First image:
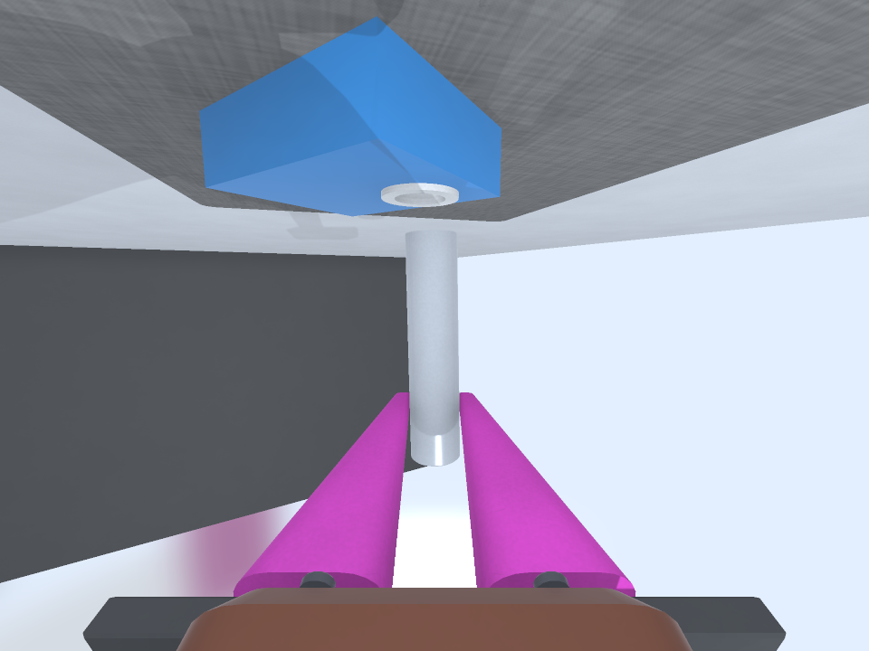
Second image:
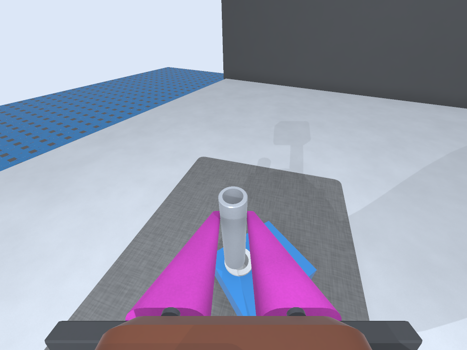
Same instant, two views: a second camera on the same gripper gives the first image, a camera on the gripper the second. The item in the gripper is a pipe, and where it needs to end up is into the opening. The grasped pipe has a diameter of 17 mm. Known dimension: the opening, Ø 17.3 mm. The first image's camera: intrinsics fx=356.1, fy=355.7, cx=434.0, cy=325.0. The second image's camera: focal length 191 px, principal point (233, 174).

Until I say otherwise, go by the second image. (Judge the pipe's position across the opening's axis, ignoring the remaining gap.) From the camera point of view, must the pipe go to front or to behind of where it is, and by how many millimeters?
To behind, 5 mm
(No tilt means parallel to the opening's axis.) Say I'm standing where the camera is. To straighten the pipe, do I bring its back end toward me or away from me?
Away
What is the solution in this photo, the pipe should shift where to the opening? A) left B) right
B
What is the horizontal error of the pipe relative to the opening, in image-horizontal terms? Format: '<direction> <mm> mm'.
left 4 mm
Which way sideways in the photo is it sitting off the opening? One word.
left
